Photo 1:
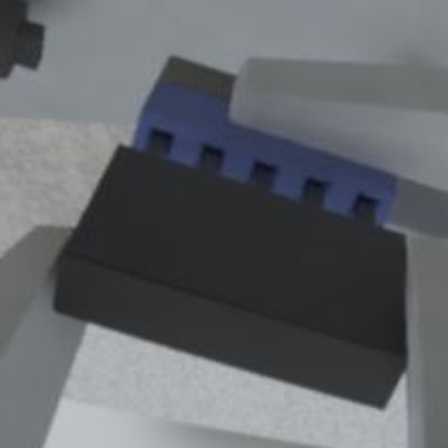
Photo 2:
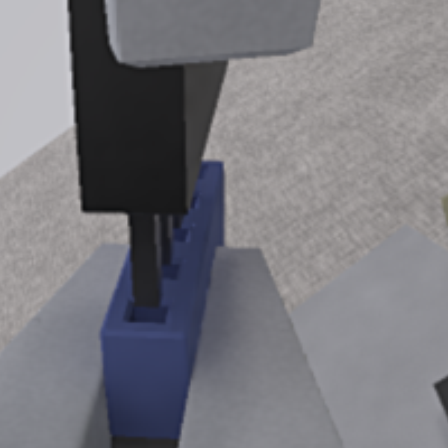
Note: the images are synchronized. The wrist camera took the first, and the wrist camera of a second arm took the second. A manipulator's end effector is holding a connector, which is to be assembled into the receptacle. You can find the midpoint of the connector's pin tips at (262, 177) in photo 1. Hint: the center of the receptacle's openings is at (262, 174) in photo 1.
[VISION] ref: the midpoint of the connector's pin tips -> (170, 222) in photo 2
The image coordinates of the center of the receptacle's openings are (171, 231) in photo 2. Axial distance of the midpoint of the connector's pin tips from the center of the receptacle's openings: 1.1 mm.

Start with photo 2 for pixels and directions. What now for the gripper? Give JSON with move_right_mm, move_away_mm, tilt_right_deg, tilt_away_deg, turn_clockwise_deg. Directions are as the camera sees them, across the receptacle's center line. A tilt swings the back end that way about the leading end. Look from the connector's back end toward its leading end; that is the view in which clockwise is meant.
{"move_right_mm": 0.0, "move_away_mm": 0.1, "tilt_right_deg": 0, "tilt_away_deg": 0, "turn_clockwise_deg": 0}

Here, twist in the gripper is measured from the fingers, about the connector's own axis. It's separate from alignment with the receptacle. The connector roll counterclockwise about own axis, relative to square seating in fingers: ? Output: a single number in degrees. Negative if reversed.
-18.5

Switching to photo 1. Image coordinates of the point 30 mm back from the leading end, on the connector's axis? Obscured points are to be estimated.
(237, 295)

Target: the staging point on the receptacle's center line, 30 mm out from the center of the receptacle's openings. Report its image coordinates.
(238, 290)

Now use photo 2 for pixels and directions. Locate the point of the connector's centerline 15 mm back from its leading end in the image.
(166, 88)

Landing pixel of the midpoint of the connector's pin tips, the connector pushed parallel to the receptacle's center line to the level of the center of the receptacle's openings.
(171, 231)

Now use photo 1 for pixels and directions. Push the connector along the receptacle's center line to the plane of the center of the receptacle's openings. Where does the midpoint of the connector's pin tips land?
(263, 174)
